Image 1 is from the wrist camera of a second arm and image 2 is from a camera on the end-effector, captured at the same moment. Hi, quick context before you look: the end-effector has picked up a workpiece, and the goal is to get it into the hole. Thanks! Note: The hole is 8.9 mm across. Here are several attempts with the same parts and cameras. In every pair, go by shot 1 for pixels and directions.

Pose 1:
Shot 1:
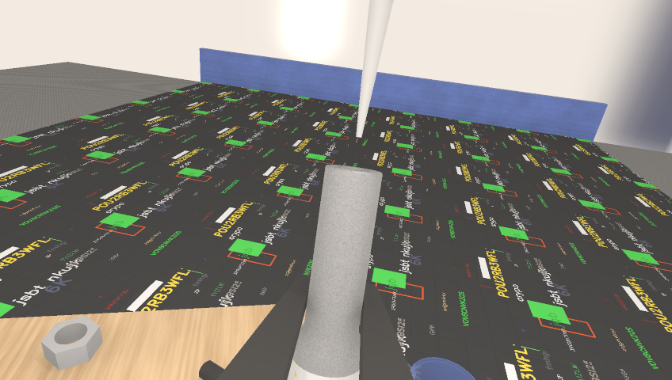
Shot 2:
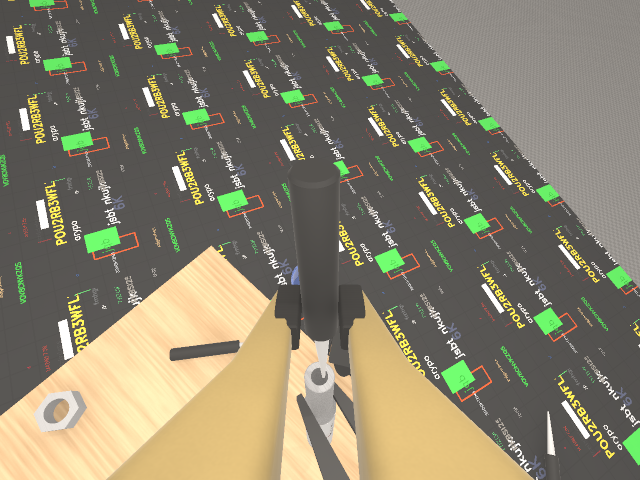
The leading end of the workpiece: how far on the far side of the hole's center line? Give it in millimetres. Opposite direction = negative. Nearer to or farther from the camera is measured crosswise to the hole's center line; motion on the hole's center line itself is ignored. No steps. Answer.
-3.6
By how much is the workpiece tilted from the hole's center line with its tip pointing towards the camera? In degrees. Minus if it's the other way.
5
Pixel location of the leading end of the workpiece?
(358, 137)

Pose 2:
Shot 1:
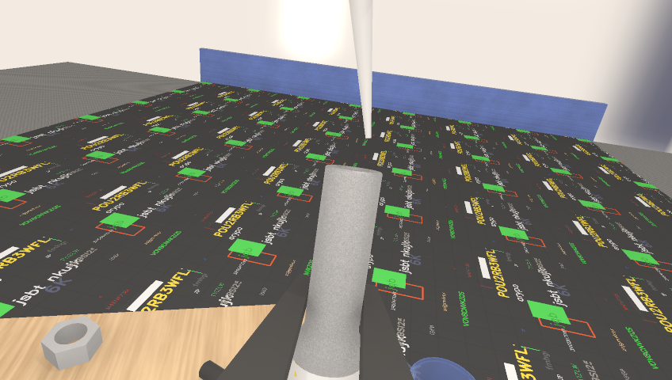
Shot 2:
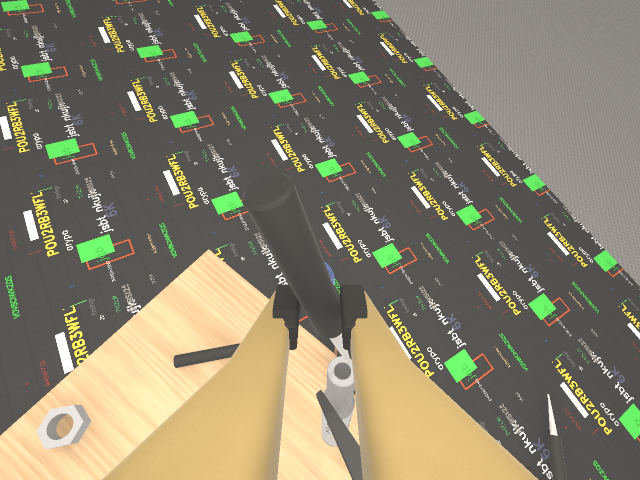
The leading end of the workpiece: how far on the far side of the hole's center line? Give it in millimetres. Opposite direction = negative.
-1.7
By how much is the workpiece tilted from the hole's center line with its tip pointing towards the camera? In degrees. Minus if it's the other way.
8
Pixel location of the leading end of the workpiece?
(368, 138)

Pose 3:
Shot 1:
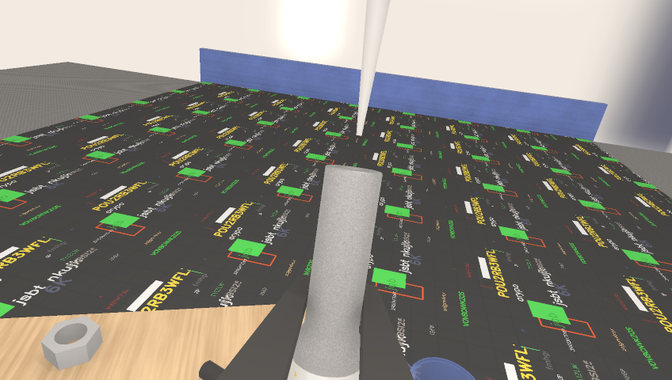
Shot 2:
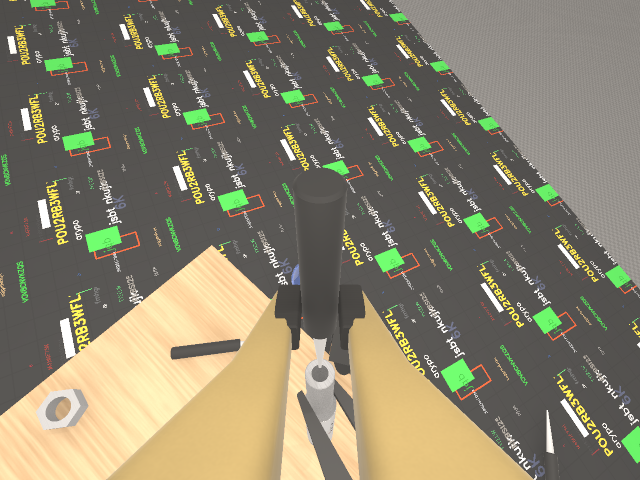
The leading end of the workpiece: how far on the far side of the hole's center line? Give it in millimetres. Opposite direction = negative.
0.0
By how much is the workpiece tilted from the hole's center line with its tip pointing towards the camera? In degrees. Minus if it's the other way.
0
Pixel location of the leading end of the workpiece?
(358, 135)

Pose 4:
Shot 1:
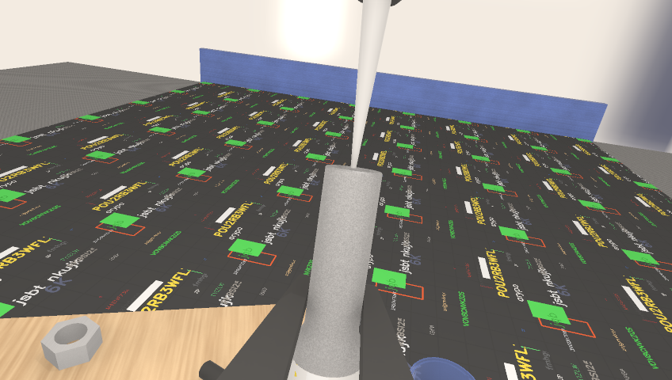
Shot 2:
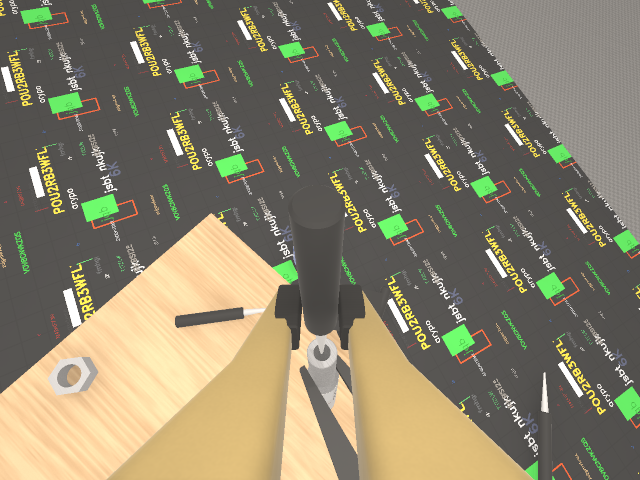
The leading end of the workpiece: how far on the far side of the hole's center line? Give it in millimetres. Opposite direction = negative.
0.0
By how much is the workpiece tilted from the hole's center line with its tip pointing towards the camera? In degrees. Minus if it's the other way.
0
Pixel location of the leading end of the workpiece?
(353, 168)

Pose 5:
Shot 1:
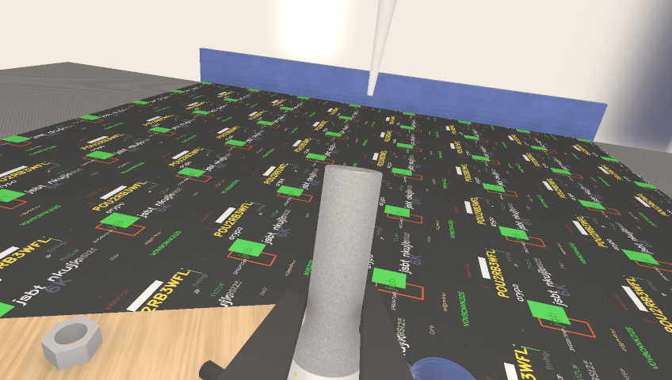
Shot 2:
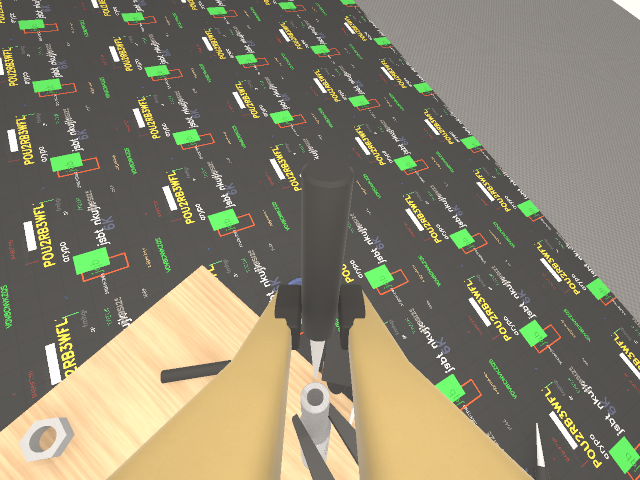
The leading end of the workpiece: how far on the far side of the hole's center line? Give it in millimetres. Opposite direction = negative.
2.1
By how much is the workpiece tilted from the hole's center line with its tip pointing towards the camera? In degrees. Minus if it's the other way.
2
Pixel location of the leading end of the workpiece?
(369, 95)

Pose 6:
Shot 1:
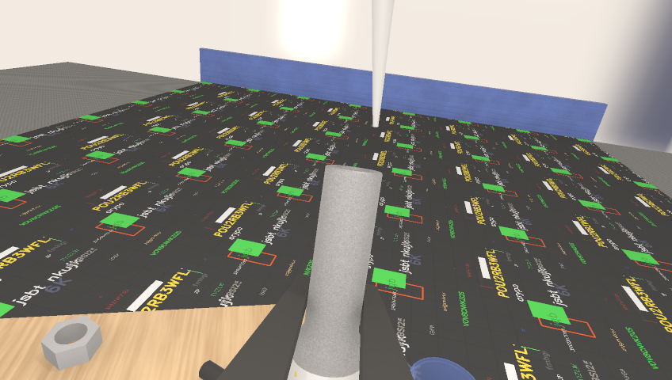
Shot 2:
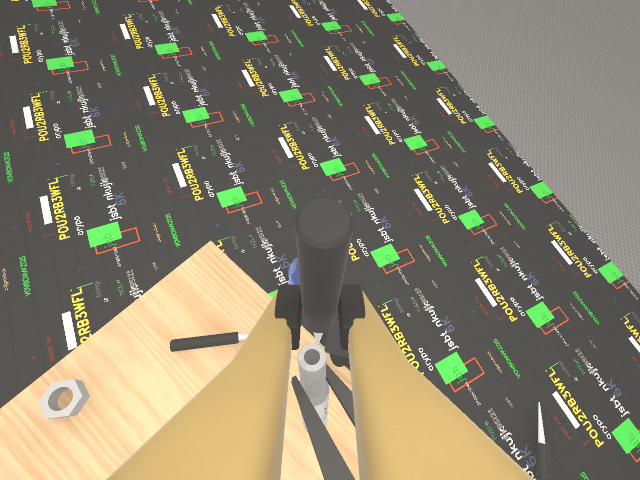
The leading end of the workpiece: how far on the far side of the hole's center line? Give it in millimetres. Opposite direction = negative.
0.6
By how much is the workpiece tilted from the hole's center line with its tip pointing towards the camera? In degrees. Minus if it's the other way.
-10
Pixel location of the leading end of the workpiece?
(375, 126)
